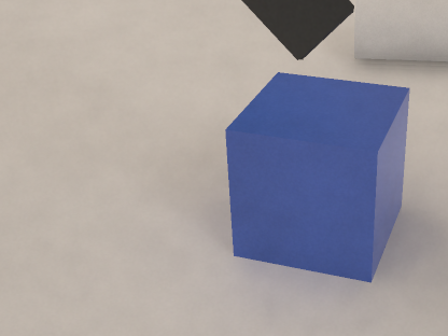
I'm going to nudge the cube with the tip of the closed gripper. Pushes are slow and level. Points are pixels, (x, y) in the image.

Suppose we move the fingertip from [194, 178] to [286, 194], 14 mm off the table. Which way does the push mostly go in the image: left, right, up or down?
right

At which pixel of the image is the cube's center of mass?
[322, 171]

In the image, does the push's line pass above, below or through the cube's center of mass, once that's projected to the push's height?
Through it

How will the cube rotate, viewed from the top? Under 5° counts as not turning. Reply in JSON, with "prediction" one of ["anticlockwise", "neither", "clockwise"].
{"prediction": "neither"}
